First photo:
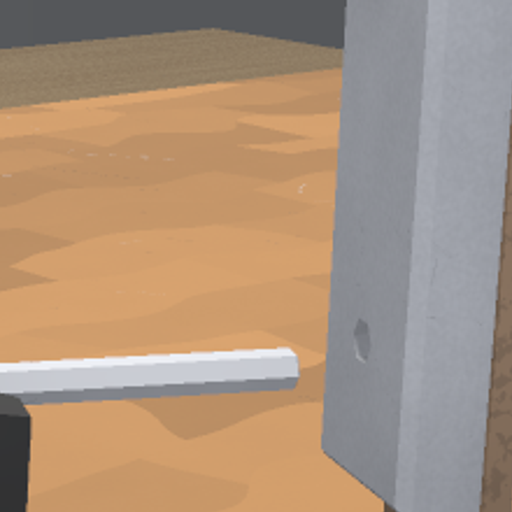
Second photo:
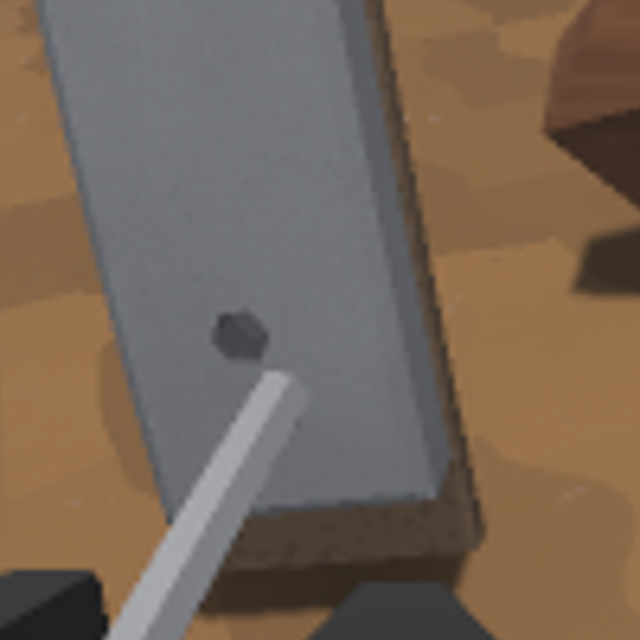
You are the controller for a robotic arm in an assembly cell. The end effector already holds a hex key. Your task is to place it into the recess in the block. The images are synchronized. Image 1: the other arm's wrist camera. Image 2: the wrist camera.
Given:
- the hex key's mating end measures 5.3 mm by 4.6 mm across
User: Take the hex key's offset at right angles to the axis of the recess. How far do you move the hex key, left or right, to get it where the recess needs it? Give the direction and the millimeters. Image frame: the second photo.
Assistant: 7.3 mm left

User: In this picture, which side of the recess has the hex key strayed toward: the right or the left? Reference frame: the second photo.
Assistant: It has strayed toward the right.

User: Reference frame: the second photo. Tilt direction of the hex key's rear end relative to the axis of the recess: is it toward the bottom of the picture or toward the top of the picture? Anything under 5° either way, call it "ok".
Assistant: ok
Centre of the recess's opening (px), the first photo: [362, 340]
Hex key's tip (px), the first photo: [293, 368]
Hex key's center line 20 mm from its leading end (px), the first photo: [140, 377]
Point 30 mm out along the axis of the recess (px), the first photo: [140, 352]
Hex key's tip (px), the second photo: [282, 394]
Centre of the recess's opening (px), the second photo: [240, 338]
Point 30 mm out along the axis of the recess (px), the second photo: [143, 485]
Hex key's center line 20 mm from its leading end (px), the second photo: [220, 503]
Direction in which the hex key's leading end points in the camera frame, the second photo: [0.01, -0.42, 0.91]
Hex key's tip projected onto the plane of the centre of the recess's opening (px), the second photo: [313, 340]
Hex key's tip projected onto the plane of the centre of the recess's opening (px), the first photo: [383, 363]

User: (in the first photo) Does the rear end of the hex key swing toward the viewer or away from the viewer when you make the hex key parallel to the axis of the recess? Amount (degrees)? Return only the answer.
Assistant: 0°

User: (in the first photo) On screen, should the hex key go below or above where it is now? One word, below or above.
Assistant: above

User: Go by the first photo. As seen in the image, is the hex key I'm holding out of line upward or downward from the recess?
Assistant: downward
